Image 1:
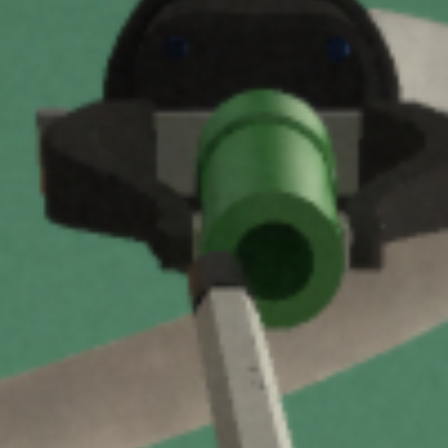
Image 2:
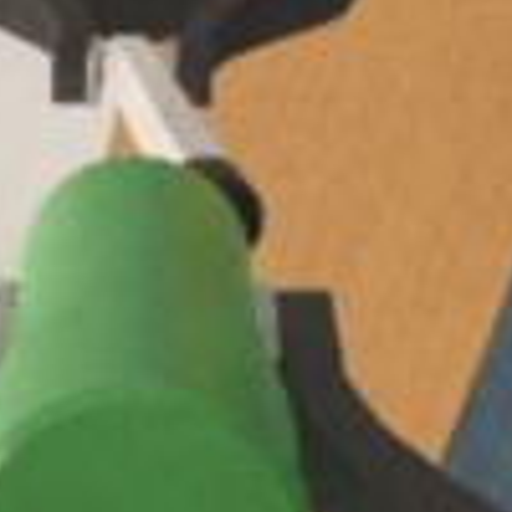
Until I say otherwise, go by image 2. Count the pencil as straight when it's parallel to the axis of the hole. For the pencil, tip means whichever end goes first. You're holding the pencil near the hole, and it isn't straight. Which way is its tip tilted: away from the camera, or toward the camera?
toward
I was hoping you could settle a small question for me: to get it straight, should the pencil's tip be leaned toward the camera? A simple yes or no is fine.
No
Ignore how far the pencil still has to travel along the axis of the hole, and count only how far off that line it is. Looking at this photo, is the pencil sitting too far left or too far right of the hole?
It's sitting too far right.
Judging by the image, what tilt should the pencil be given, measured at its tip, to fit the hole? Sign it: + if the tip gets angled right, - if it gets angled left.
-5°
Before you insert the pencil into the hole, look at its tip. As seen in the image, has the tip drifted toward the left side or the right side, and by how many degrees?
The right side, 5 degrees
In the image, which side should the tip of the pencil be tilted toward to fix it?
Left
